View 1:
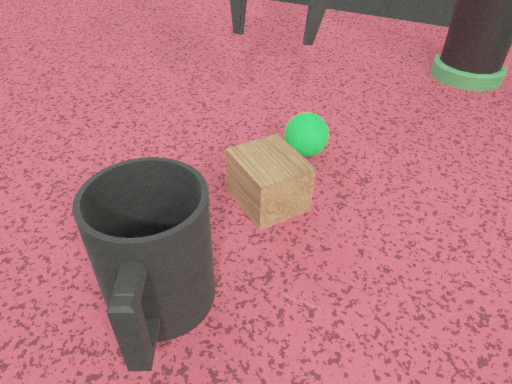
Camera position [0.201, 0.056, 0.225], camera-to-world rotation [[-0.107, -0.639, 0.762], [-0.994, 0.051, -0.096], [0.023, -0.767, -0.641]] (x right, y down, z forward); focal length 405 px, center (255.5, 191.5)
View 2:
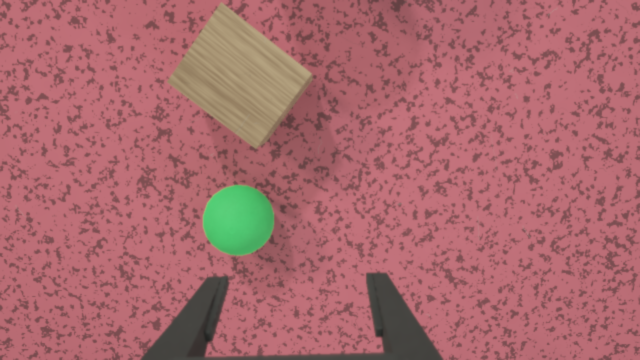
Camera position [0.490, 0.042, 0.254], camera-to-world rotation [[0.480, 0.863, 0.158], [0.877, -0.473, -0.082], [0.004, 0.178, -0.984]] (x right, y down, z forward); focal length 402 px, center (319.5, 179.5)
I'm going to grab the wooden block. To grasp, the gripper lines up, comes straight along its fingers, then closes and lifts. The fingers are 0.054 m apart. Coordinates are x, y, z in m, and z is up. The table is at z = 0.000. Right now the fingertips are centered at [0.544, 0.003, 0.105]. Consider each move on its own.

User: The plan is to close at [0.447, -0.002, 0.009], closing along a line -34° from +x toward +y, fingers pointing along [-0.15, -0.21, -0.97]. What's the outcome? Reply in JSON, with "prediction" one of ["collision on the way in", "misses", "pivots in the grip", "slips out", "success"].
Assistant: {"prediction": "collision on the way in"}

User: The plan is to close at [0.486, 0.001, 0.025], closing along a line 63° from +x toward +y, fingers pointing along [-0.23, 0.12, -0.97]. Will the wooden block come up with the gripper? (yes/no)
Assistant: no

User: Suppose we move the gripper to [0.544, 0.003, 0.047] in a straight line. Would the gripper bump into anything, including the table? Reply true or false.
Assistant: false

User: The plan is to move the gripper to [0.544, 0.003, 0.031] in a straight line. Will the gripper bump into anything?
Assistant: Yes.
